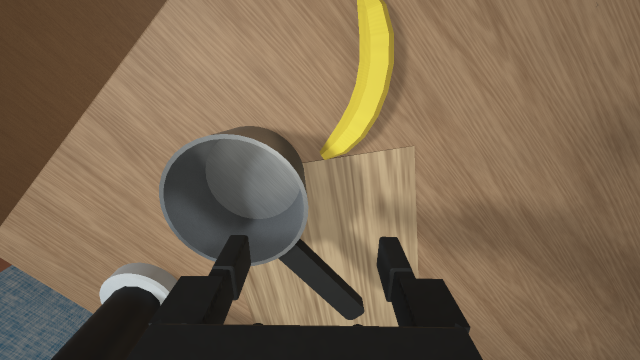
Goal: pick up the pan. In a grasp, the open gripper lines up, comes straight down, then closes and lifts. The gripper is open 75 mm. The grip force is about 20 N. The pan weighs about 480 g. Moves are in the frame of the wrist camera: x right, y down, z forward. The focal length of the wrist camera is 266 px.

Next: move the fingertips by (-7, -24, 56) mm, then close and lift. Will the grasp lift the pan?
No.
